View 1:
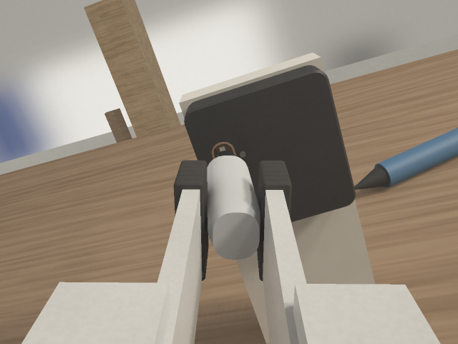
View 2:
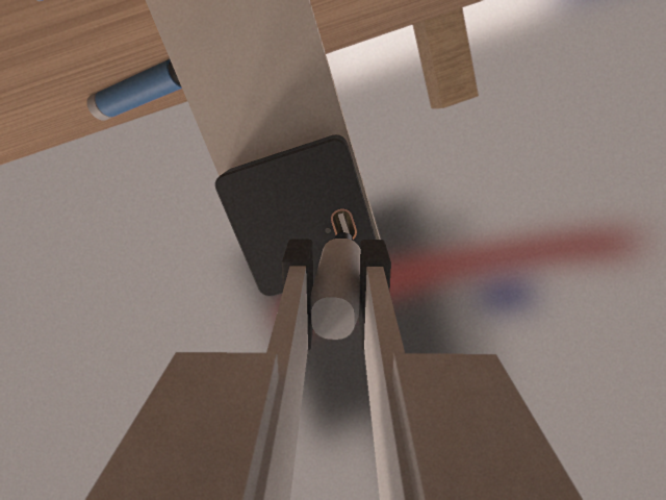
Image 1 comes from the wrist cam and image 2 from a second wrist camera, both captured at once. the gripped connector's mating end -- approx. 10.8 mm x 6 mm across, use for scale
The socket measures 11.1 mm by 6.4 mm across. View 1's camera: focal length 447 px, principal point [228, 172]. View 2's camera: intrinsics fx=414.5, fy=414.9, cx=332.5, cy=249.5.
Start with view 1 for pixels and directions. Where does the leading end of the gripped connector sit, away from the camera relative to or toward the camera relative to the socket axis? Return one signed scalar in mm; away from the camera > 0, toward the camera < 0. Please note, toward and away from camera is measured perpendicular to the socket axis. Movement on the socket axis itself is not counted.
-3
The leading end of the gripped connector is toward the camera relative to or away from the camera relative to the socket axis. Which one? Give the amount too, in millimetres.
3 mm toward
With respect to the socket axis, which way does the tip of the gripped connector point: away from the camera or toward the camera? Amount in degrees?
1° away
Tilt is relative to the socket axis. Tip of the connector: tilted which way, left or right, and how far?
3° to the left
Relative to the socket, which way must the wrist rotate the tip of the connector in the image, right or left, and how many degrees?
Right, 3 degrees
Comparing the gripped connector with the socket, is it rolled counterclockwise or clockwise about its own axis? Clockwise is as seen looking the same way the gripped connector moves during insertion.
clockwise
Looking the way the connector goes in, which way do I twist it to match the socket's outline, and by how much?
Counterclockwise, 18°
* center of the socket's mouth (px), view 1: [225, 159]
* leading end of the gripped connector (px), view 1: [225, 167]
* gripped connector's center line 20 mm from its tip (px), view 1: [229, 192]
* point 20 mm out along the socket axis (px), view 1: [226, 181]
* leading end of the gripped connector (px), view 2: [343, 247]
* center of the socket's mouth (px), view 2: [343, 225]
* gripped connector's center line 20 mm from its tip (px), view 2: [339, 274]
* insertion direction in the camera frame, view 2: [0.03, -0.37, 0.93]
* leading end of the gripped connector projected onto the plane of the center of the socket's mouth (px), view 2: [343, 232]
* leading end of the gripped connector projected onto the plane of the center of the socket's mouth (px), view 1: [225, 151]
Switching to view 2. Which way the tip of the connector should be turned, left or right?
It should be turned to the left.
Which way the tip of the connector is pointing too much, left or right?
It points too much to the right.
